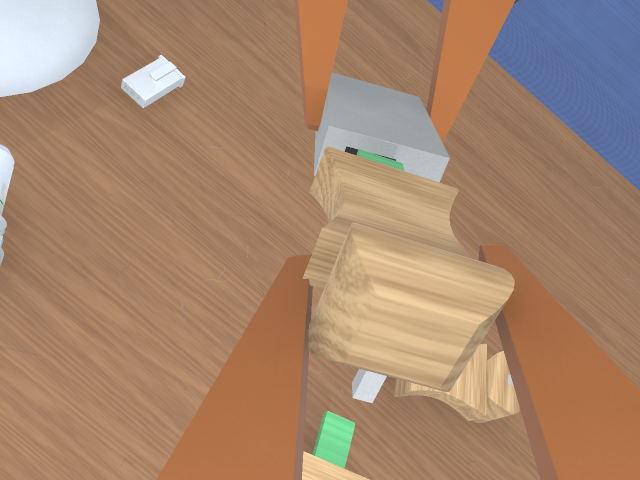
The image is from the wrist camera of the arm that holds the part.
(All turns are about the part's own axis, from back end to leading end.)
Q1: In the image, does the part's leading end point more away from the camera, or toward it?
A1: away
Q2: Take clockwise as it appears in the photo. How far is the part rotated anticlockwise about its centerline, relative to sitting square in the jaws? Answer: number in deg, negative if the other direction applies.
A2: -24
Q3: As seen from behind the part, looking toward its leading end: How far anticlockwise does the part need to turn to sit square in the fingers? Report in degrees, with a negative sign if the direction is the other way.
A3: 24
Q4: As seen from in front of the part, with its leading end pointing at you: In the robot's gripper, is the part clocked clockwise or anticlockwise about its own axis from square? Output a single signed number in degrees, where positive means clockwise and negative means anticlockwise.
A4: -24
